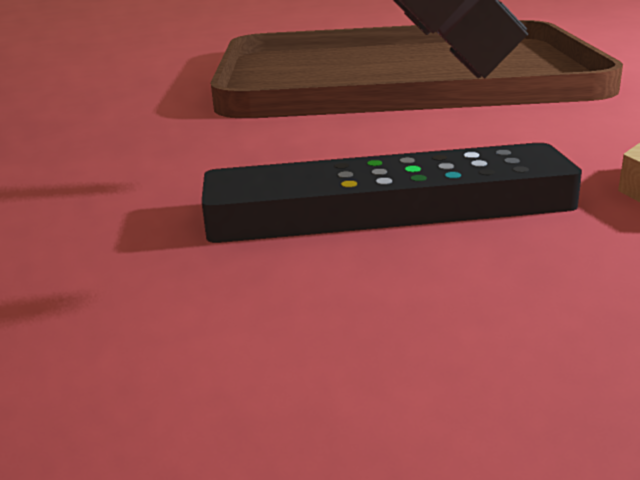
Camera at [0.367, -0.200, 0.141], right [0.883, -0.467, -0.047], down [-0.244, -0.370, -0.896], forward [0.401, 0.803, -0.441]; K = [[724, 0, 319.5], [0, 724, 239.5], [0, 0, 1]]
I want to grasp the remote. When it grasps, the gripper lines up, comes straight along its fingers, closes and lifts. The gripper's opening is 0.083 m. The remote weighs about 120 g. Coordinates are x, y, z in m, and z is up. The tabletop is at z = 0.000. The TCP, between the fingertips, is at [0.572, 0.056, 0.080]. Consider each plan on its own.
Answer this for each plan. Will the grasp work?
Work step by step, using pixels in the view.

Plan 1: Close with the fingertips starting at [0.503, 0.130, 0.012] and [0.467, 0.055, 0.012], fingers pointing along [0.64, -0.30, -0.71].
Open fingertips: [266, 163] and [262, 232]
Their height above the table: 0.012 m
Way in: clear.
The fingers overlap it by 0.020 m from their tips.
Width at the pads: 0.046 m
Once gripped, the pads press on it head-on.
Weight: about 120 g
Center of mass: [387, 189]
The pads can hold that.
Answer: Yes

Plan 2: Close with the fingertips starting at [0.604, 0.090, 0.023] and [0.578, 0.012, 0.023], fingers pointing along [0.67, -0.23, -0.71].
Open fingertips: [471, 126] and [539, 182]
Their height above the table: 0.023 m
Way in: clear.
The fingers overlap it by 0.005 m from their tips.
Width at the pads: 0.045 m
Once gripped, the pads press on it head-on.
Weight: about 120 g
Center of mass: [387, 189]
The pads can hold that.
Answer: Yes

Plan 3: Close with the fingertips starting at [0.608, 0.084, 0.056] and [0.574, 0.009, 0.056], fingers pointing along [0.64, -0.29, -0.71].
Open fingertips: [489, 63] and [545, 109]
Their height above the table: 0.056 m
Way in: clear.
Between the pads: nothing. They close 0.043 m short of it.
Answer: No

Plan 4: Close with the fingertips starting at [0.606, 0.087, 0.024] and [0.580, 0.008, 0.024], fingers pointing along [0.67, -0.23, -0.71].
Open fingertips: [479, 125] and [549, 182]
Their height above the table: 0.024 m
Way in: clear.
The fingers overlap it by 0.003 m from their tips.
Width at the pads: 0.045 m
Once gripped, the pads press on it about 5° from head-on.
Weight: about 120 g
Center of mass: [387, 189]
The pads can hold that.
Answer: Yes

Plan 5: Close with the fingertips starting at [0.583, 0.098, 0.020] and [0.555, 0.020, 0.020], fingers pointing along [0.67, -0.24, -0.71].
Open fingertips: [429, 135] and [484, 194]
Their height above the table: 0.020 m
Way in: clear.
The fingers overlap it by 0.008 m from their tips.
Width at the pads: 0.045 m
Once gripped, the pads press on it head-on.
Weight: about 120 g
Center of mass: [387, 189]
The pads can hold that.
Answer: Yes

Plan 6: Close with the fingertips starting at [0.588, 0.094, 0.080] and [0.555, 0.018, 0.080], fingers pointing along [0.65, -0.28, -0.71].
Open fingertips: [445, 16] and [497, 50]
Their height above the table: 0.080 m
Way in: clear.
Between the pads: nothing. They close 0.077 m short of it.
Answer: No
